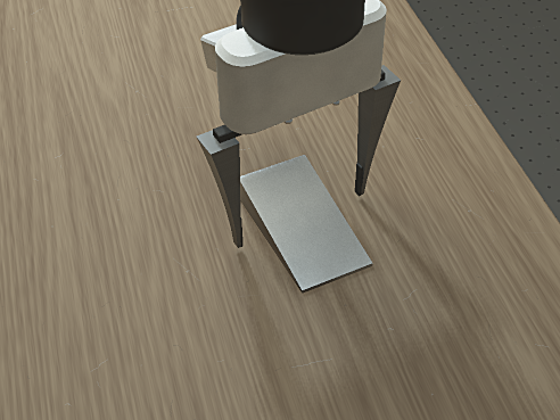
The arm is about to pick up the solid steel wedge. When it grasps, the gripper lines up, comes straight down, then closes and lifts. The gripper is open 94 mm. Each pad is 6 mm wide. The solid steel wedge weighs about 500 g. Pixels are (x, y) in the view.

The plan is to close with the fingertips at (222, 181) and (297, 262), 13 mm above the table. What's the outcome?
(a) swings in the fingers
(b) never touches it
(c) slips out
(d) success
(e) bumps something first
c
